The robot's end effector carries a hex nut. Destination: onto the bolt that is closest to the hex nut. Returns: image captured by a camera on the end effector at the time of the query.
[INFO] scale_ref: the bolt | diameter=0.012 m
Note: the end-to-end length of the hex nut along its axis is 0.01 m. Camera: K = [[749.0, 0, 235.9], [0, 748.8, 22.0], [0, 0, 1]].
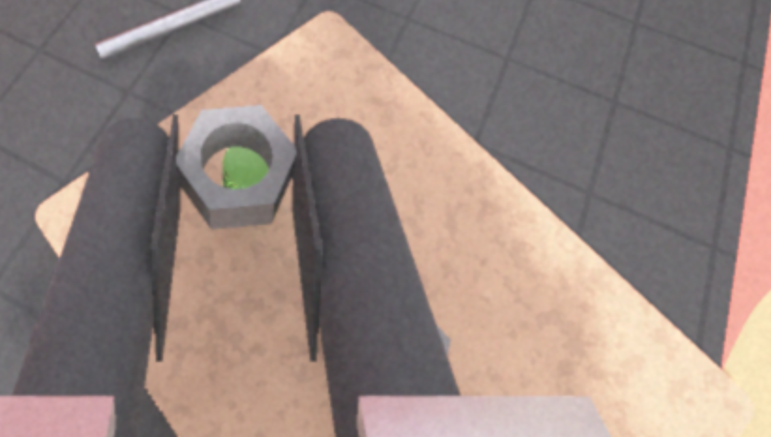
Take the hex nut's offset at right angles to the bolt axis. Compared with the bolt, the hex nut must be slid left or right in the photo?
Right
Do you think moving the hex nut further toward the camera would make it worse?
Yes
